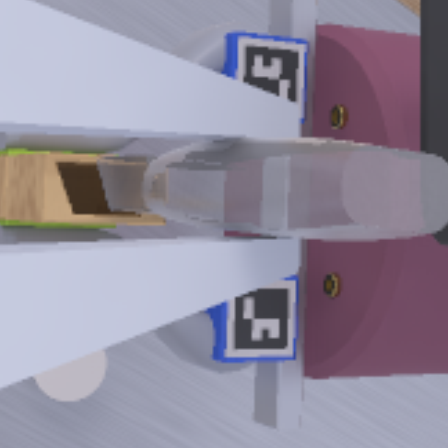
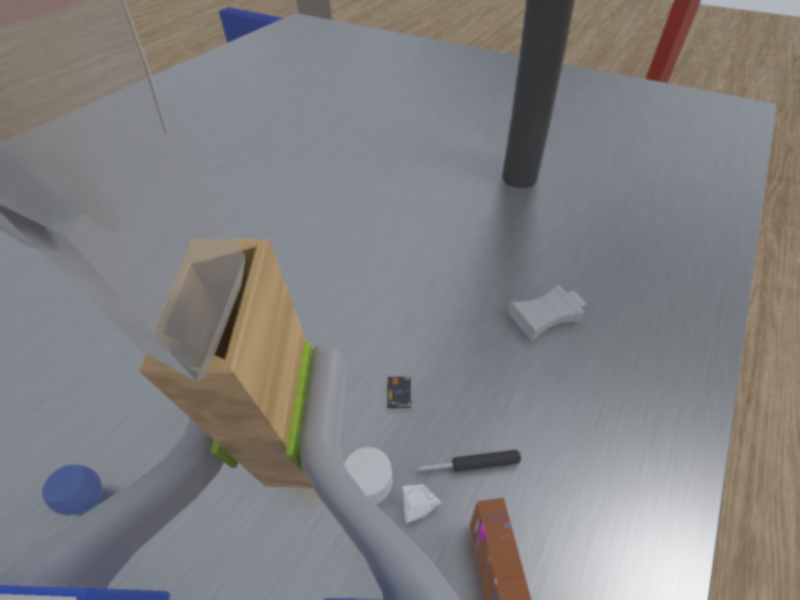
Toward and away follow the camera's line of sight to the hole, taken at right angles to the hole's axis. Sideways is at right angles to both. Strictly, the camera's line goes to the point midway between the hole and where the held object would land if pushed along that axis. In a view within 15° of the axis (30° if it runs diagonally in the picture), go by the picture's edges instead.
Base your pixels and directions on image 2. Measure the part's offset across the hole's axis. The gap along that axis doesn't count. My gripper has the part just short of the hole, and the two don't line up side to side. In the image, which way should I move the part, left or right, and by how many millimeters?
Right, 3 mm
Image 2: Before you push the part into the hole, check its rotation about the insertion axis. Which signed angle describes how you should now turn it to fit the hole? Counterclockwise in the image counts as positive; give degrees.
+4°
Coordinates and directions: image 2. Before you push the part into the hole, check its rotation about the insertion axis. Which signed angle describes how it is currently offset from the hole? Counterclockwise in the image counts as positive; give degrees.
-4°
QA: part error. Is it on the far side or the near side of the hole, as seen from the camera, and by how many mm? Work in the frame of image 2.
Near side, 4 mm
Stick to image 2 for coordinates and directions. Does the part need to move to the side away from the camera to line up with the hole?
Yes
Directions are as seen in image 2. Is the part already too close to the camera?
Yes
